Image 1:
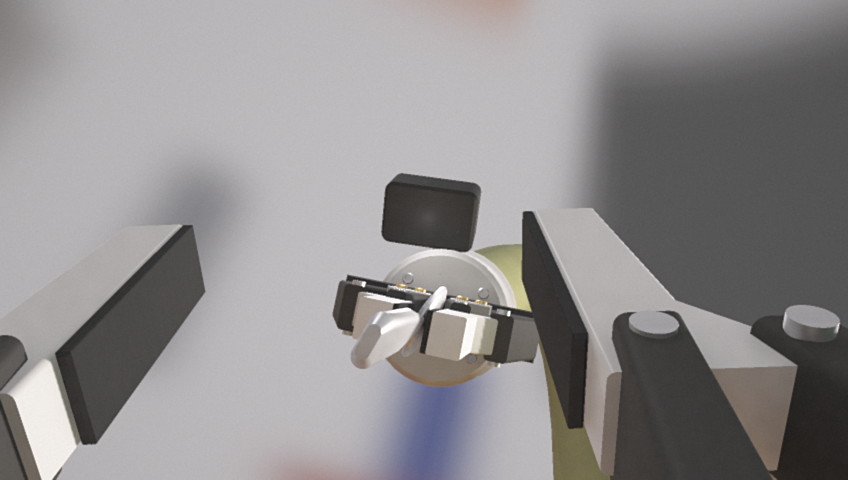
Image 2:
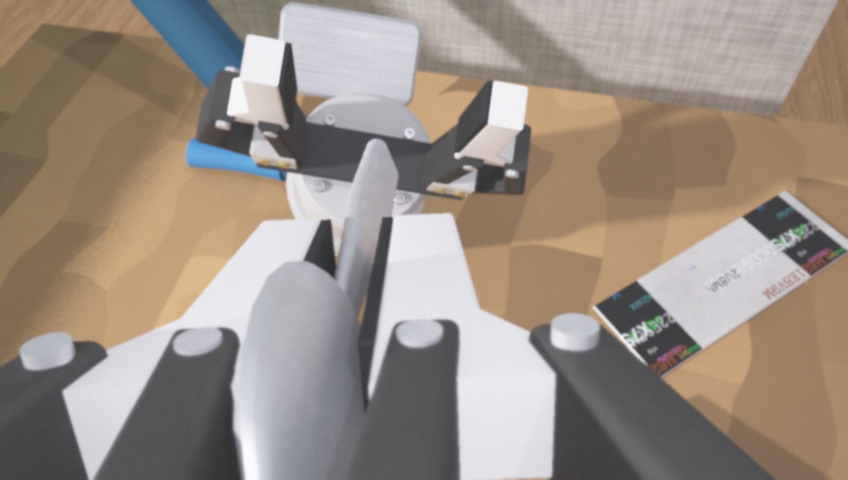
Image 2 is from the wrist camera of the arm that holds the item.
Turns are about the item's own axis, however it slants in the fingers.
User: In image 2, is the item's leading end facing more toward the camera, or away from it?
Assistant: away
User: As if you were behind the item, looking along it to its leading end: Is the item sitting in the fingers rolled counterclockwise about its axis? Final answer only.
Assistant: yes
